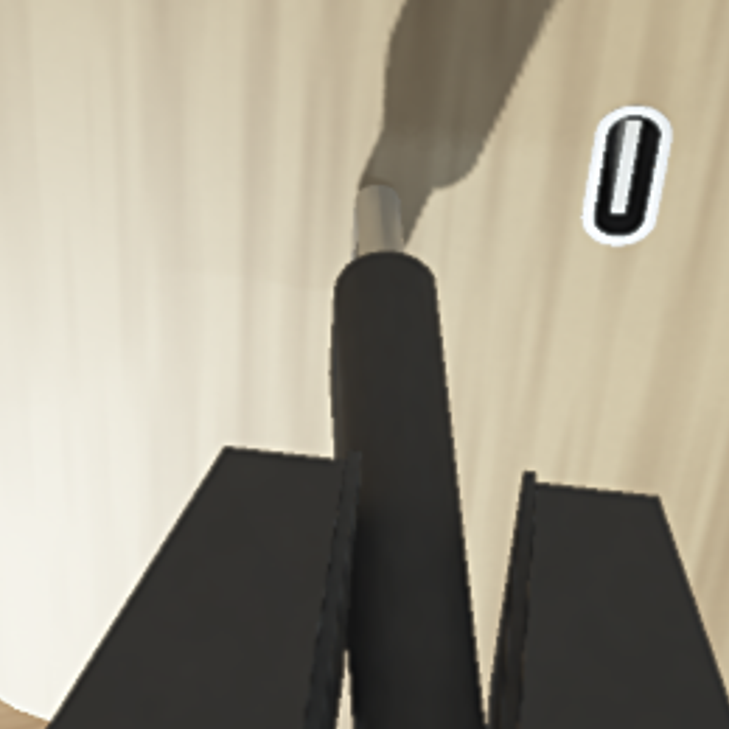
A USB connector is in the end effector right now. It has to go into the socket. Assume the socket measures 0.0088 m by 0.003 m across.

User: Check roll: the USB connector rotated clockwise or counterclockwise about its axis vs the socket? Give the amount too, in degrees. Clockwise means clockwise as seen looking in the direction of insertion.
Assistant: 0.0°
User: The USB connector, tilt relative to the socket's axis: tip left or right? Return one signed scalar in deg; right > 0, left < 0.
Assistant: -5.5
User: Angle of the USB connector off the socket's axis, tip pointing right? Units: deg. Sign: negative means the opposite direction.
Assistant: -5.5
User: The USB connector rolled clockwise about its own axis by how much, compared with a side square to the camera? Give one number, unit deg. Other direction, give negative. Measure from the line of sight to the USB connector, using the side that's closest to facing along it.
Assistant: 7.0
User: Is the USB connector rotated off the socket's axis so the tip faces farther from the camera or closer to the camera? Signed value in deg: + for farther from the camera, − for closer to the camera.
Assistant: -0.4
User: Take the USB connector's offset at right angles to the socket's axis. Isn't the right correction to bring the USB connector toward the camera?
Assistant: Yes
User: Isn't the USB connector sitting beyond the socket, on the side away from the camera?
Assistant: Yes
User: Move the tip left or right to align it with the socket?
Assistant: right
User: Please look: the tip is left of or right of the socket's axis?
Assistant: left
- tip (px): (373, 238)
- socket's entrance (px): (626, 177)
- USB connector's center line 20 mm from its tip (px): (396, 501)
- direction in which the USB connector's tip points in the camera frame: [-0.07, -0.75, 0.65]
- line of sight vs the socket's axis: 40.3°
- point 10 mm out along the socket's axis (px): (632, 302)
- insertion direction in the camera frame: [0.03, -0.75, 0.66]
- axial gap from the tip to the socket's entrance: 0.3 mm
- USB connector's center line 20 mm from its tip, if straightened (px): (358, 501)
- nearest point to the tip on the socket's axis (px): (626, 180)
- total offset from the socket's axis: 14.7 mm
